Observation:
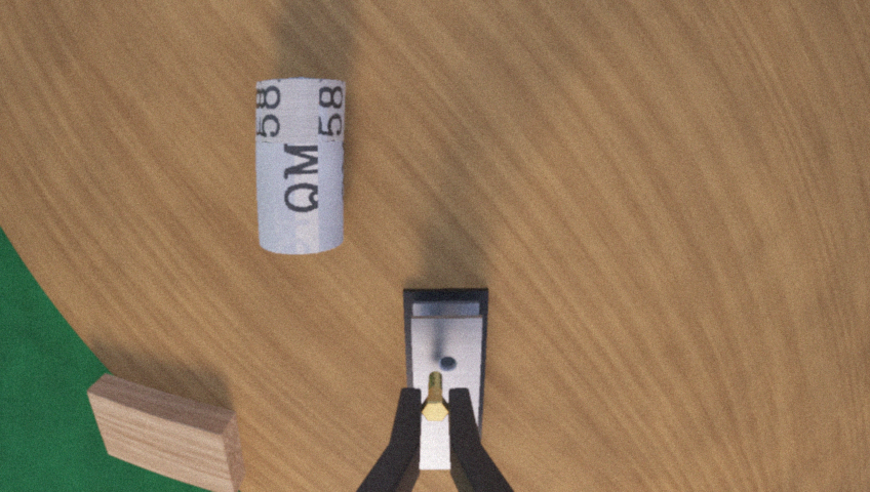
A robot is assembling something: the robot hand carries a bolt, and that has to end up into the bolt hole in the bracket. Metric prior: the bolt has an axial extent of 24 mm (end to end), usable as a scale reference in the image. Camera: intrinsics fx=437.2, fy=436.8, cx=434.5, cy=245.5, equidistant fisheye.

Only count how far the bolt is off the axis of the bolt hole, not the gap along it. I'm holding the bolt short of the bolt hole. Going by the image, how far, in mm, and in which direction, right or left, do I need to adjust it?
5.1 mm, right

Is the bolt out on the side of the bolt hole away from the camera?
Yes

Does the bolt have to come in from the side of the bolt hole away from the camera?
Yes

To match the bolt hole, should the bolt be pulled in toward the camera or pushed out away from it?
Pulled in
